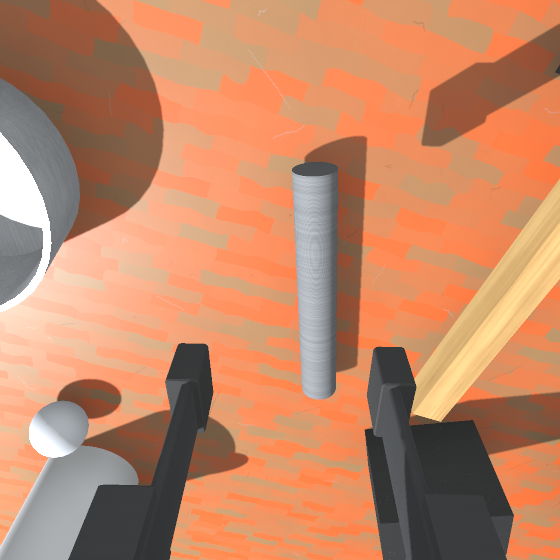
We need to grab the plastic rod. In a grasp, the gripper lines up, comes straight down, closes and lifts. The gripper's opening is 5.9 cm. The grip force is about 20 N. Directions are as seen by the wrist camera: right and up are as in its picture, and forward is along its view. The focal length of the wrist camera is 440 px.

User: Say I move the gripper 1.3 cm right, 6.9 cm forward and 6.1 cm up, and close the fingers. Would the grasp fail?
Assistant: Yes.

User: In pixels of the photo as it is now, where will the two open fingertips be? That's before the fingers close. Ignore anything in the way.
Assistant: [255, 228] and [367, 229]

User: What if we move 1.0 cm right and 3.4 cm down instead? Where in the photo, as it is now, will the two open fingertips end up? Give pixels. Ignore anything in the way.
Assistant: [237, 459] and [396, 463]

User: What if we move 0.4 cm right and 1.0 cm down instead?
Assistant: [220, 395] and [379, 398]

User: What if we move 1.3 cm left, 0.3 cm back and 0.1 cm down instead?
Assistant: [174, 375] and [336, 378]

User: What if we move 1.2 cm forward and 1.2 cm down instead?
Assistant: [216, 392] and [363, 395]

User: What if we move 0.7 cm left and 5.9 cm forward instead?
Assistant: [214, 345] and [331, 348]

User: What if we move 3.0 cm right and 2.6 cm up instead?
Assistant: [292, 300] and [451, 302]

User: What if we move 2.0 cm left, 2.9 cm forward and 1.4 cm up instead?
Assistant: [177, 324] and [311, 326]

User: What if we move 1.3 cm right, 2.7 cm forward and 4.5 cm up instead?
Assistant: [250, 253] and [386, 255]
